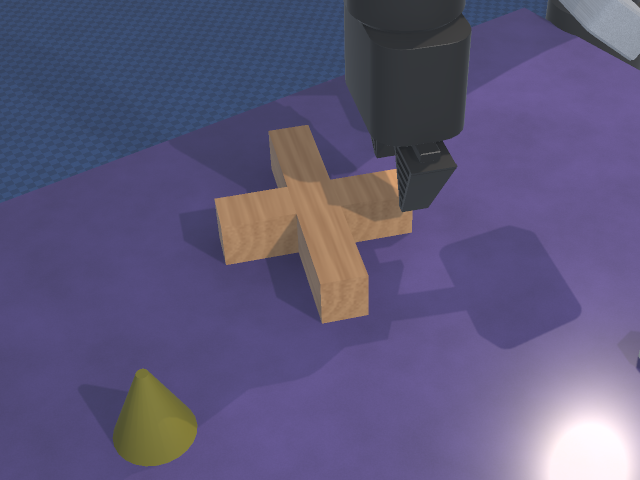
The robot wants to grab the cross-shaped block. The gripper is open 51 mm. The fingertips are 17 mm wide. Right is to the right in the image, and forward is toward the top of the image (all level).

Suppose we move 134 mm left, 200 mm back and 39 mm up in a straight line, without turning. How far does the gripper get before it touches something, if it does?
All the way
